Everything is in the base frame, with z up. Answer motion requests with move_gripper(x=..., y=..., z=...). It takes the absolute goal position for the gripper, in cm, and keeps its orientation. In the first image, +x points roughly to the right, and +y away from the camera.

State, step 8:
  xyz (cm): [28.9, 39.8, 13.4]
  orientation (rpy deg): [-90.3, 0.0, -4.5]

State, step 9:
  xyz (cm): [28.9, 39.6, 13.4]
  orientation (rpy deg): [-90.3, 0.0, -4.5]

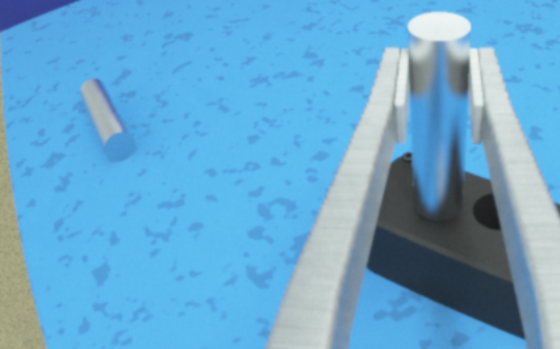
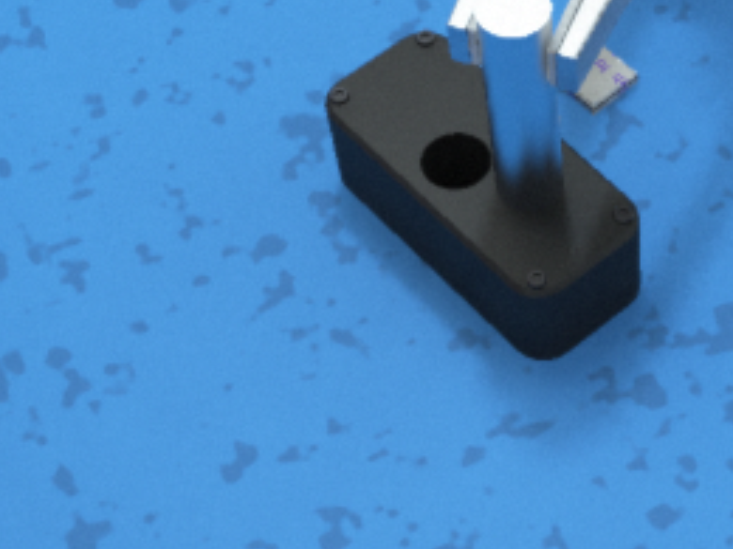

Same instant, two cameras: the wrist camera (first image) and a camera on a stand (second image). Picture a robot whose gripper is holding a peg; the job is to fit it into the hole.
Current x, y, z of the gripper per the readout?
[28.9, 39.6, 13.4]
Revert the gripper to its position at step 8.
move_gripper(x=28.9, y=39.8, z=13.4)
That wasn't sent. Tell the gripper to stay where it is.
move_gripper(x=28.9, y=39.6, z=13.4)
